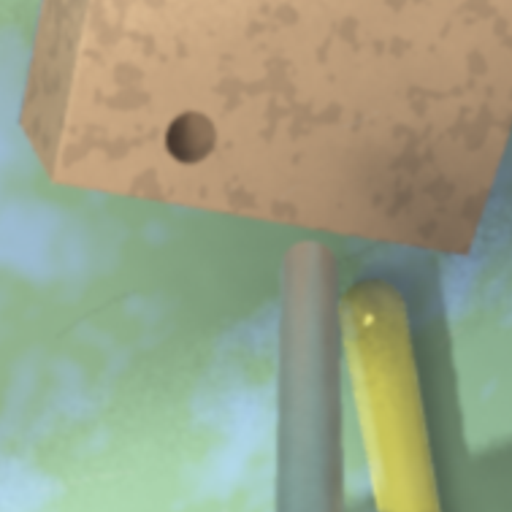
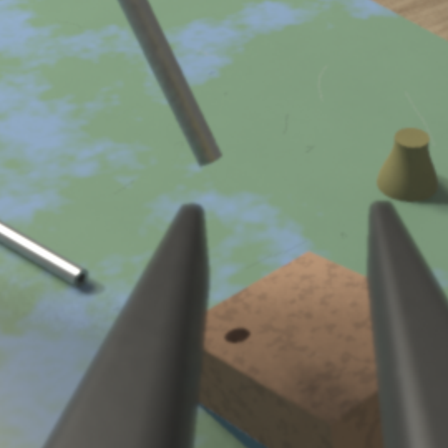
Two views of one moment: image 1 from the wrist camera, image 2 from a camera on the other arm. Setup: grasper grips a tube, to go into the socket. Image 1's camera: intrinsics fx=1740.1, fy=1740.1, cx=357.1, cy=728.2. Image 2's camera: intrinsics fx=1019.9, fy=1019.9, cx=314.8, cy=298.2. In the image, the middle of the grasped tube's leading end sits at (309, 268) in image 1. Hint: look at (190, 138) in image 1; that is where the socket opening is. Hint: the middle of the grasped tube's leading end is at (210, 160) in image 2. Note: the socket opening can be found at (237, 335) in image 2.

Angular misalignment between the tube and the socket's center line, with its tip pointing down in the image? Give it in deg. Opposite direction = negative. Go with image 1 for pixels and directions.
-0.8
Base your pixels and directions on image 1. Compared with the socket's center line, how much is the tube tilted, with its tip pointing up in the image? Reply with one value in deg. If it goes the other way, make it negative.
+0.8
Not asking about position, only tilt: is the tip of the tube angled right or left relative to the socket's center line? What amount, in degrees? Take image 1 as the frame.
right, 18.1°
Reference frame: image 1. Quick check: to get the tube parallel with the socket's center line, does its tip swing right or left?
left
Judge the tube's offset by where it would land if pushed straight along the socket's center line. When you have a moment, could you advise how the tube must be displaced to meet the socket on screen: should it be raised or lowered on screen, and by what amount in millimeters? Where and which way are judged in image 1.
Lowered, 3.2 mm
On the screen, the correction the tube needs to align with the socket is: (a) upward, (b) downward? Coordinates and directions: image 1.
(b) downward
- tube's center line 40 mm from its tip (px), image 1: (309, 458)
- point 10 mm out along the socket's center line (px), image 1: (211, 165)
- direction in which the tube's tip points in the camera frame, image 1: [-0.02, -0.64, 0.76]
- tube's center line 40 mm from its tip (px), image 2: (134, 3)
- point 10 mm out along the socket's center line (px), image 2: (231, 304)
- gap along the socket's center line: 50.0 mm
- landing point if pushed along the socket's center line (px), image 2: (244, 328)
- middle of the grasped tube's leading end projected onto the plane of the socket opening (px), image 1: (190, 113)
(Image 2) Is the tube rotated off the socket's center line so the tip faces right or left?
right
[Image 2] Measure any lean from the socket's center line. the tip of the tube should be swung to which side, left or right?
left
